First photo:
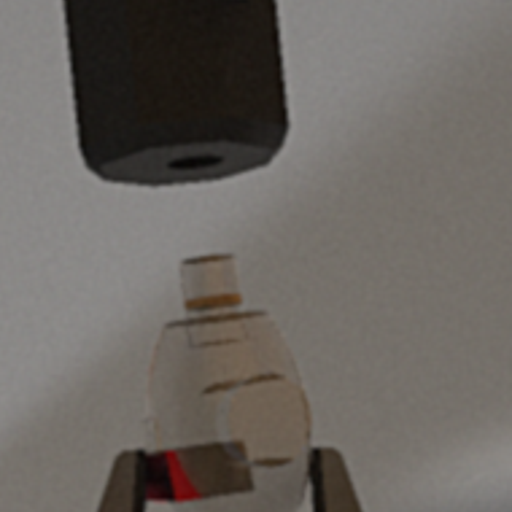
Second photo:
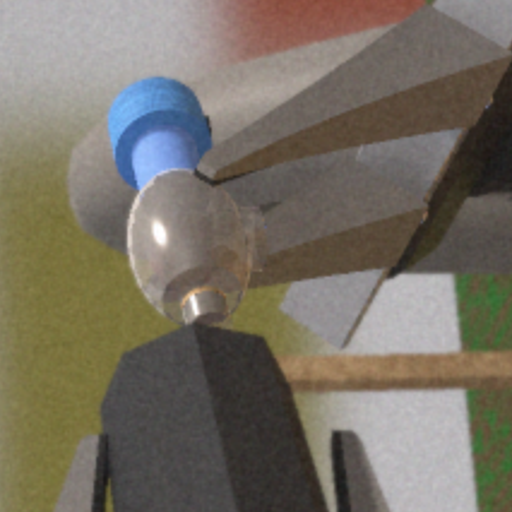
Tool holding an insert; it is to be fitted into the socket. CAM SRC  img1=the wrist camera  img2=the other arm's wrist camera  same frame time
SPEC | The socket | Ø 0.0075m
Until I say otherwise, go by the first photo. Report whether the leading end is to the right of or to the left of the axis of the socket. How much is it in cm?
0.02 cm right
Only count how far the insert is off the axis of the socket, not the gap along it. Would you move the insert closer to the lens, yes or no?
No
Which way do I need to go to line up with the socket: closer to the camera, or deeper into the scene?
Deeper into the scene.
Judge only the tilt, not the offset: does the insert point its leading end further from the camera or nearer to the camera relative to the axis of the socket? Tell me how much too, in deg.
1° nearer
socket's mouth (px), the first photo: [195, 162]
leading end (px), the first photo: [207, 258]
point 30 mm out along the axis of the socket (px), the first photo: [220, 396]
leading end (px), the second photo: [210, 328]
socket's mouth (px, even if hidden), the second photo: [203, 380]
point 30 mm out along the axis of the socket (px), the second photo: [175, 259]
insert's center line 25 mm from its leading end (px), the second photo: [184, 232]
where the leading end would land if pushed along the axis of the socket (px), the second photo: [224, 383]
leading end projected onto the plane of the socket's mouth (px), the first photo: [196, 156]
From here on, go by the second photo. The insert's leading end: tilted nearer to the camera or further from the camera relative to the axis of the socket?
further
